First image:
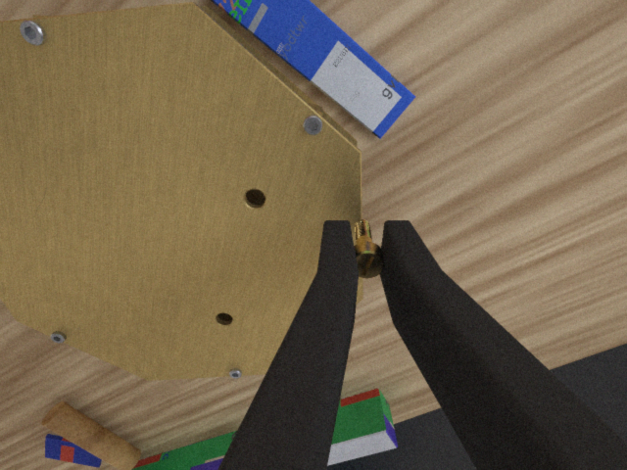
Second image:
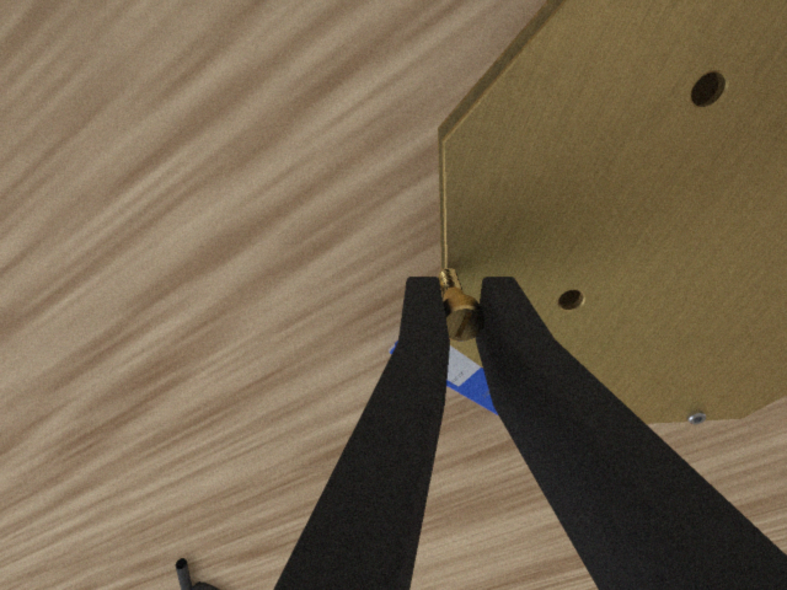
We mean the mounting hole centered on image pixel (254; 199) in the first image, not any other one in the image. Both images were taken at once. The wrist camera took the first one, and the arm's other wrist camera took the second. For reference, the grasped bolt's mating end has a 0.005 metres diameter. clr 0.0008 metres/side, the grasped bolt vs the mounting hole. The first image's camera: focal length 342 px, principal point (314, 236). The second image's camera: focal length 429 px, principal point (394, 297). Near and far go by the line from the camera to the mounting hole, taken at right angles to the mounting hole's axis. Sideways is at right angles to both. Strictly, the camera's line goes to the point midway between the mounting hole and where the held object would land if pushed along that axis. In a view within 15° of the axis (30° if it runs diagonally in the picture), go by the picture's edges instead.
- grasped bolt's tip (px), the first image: (361, 225)
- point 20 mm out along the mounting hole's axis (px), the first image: (243, 230)
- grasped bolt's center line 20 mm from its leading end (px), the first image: (366, 262)
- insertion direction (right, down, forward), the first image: [0.00, -0.51, 0.86]
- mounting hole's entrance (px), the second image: (571, 300)
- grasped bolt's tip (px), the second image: (447, 275)
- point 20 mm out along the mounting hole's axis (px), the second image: (601, 348)
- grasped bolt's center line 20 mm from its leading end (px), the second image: (461, 320)
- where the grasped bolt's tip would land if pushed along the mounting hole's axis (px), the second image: (446, 272)
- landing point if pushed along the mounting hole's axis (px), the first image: (361, 223)
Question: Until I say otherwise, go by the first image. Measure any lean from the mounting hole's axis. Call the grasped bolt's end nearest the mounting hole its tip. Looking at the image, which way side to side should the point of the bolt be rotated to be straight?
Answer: Left
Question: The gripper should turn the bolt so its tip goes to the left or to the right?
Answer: So the tip goes to the left.
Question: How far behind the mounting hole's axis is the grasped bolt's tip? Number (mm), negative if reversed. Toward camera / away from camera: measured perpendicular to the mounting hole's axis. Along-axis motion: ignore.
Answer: 7.6
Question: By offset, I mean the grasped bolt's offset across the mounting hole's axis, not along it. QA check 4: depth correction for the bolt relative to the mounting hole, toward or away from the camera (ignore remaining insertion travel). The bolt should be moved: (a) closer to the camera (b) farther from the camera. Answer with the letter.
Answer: a
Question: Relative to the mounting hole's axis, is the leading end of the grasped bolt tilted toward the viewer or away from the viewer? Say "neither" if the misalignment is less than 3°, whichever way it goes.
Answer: neither
